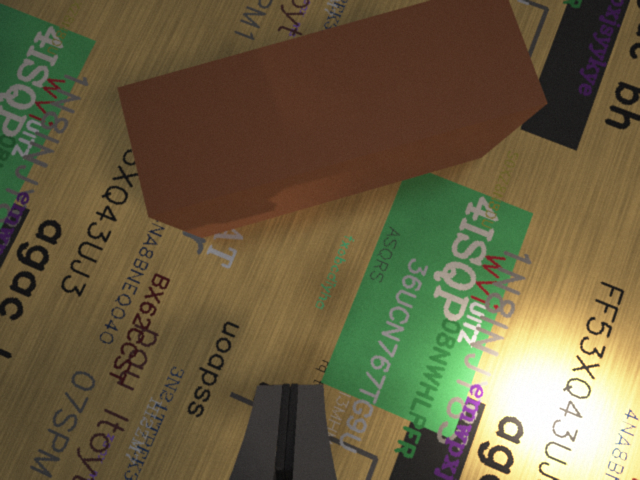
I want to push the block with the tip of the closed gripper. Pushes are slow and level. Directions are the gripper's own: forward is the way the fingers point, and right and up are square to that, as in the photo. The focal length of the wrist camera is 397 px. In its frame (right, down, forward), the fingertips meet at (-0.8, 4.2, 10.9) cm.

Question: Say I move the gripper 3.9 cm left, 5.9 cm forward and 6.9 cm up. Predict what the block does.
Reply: It slides, and turns clockwise by about 35° (seen from above).

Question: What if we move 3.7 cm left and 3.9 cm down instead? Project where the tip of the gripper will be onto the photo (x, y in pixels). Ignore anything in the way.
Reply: (185, 465)

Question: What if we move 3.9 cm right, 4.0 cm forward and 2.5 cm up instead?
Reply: (416, 234)
